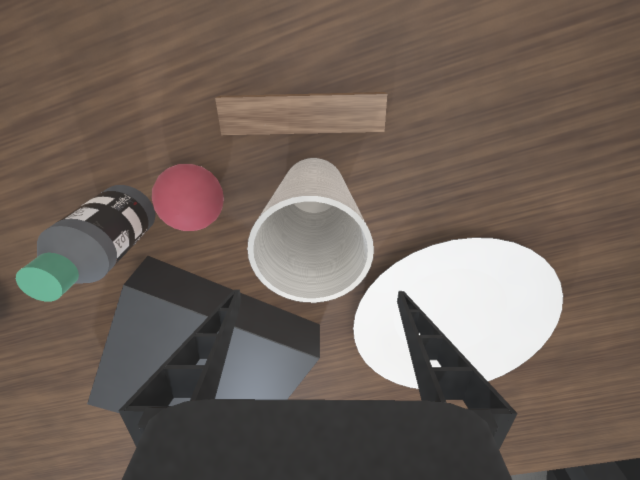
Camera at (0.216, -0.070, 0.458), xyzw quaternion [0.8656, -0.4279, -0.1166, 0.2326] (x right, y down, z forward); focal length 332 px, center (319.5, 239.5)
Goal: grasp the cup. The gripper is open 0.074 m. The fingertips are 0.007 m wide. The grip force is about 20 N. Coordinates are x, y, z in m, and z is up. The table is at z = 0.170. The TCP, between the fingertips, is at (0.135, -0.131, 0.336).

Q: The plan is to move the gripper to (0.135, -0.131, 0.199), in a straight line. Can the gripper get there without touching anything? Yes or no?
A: No

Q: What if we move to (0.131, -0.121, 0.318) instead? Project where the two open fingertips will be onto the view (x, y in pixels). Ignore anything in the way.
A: (226, 268) and (371, 269)

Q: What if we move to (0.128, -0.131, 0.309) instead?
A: (244, 271) and (379, 272)
